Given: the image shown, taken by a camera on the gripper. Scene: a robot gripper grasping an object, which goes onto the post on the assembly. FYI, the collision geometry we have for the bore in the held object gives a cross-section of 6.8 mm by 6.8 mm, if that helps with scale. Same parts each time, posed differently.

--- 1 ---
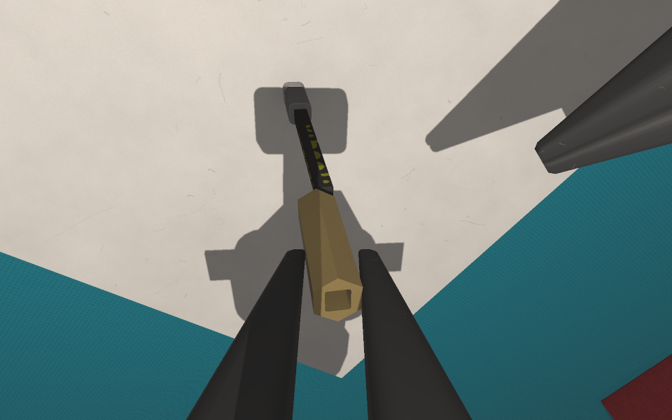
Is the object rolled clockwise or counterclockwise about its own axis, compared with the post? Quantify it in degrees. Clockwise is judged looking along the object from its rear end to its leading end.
2° counterclockwise
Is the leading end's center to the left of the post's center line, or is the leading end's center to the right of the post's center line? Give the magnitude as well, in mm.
4.0 mm left
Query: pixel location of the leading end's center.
(316, 206)
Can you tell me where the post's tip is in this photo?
(325, 196)

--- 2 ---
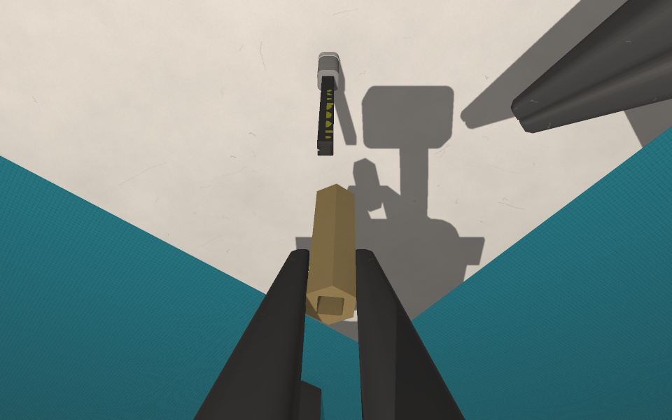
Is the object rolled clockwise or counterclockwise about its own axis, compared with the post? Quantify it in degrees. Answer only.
5° clockwise
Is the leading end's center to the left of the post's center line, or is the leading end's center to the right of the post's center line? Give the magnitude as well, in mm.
3.9 mm right
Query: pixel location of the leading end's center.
(334, 201)
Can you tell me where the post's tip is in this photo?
(325, 150)

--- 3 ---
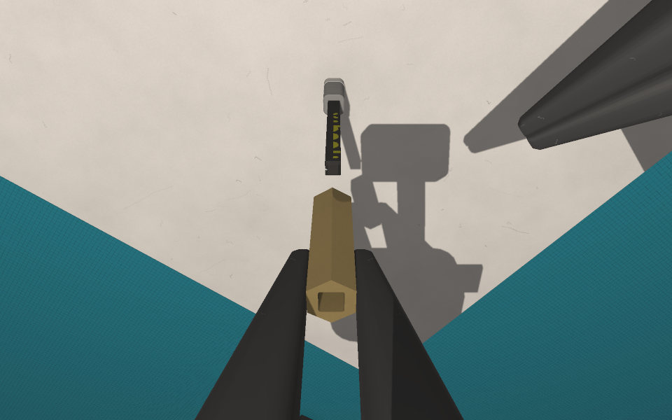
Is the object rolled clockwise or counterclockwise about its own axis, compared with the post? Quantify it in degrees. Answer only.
0°
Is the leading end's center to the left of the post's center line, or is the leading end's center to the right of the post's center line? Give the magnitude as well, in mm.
0.0 mm
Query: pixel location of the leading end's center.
(332, 205)
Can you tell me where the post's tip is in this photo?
(332, 169)

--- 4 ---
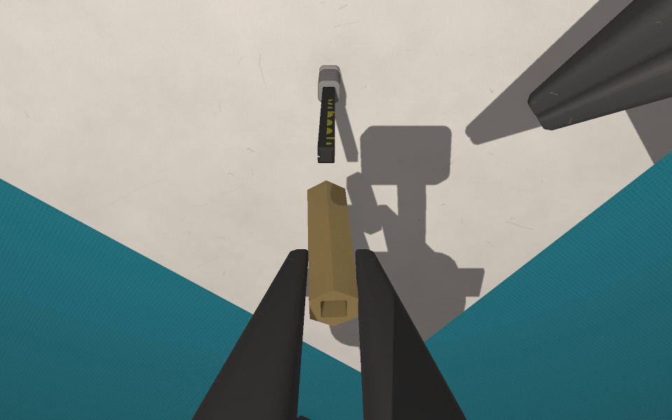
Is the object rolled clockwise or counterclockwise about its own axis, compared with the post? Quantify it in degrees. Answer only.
0°
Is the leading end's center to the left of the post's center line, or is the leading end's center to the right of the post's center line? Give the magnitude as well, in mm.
0.7 mm right
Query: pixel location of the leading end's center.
(326, 197)
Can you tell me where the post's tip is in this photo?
(326, 156)

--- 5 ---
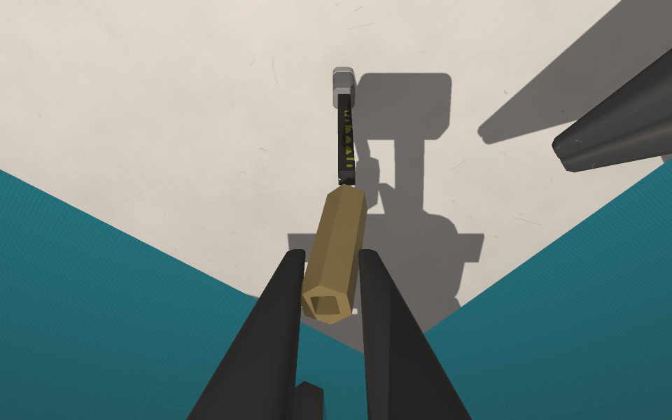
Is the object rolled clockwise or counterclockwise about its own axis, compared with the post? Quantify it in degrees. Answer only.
11° counterclockwise
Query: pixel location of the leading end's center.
(347, 201)
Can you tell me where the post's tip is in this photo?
(346, 179)

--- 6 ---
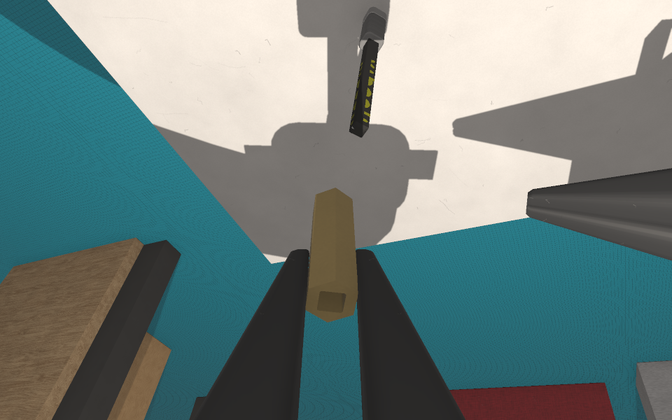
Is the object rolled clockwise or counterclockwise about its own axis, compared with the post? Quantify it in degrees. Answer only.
20° counterclockwise
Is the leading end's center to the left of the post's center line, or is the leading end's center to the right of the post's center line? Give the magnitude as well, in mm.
5.2 mm left
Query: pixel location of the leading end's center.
(332, 205)
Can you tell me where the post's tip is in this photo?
(358, 131)
